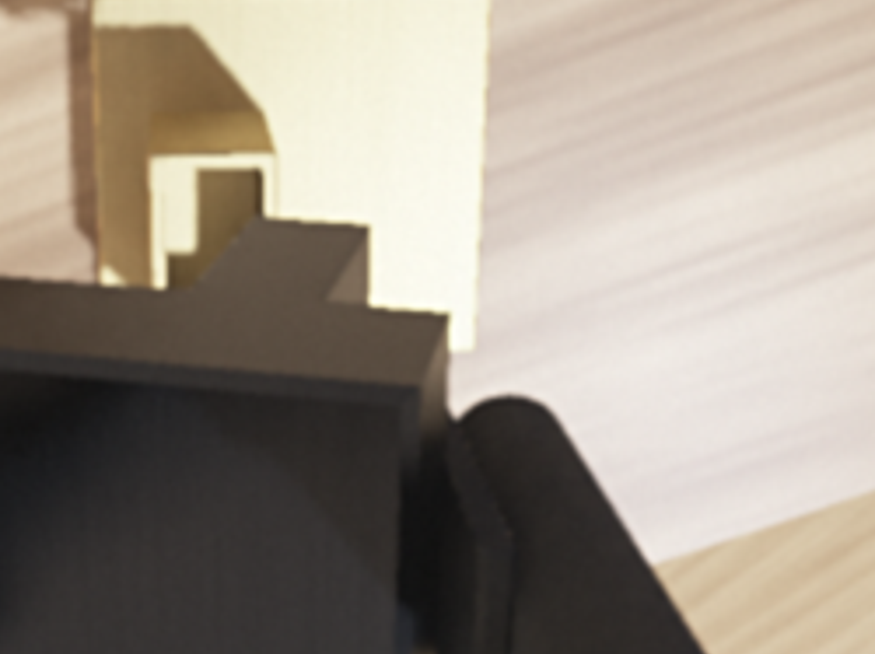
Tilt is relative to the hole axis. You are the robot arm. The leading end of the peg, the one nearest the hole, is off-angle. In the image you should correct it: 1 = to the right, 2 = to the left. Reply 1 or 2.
2

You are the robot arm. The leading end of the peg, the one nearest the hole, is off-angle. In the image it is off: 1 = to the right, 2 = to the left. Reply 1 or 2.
1

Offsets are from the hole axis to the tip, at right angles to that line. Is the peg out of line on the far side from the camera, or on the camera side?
On the camera side, 4.2 mm.

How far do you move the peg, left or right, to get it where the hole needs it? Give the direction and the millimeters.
8.6 mm left
